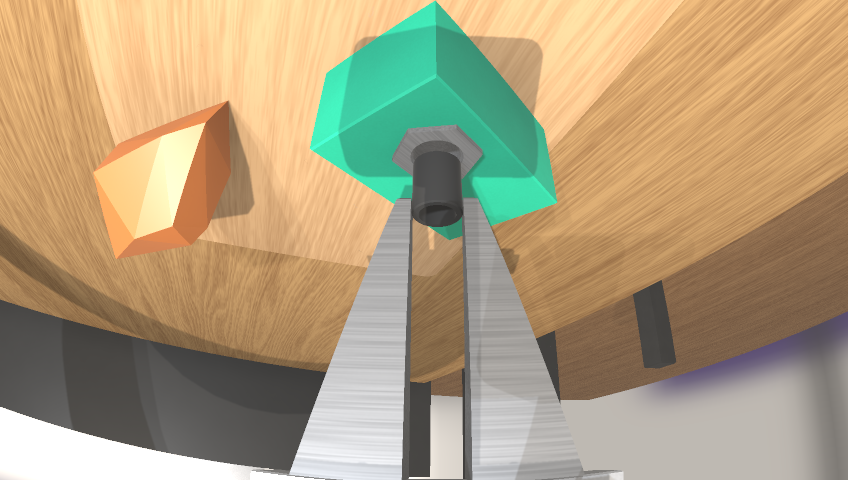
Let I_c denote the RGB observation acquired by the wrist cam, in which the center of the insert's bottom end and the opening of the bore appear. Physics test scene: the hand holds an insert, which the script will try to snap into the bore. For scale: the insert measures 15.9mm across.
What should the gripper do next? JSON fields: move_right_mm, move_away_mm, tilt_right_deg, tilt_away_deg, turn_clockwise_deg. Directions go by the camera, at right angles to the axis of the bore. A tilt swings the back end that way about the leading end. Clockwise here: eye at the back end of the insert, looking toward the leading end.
{"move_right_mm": 0.0, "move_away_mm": 0.0, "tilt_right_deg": 0, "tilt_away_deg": 0, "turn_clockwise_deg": 0}
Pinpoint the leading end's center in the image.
[437, 166]
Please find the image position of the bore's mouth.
[437, 157]
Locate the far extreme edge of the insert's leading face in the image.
[437, 179]
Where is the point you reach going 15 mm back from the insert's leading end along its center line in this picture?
[437, 204]
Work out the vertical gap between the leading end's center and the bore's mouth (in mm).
3.7 mm
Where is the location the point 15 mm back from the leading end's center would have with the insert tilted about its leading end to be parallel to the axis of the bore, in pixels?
[437, 204]
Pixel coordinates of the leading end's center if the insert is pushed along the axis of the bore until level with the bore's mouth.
[436, 157]
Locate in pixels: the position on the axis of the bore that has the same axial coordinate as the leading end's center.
[437, 166]
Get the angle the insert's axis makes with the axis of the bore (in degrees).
0°
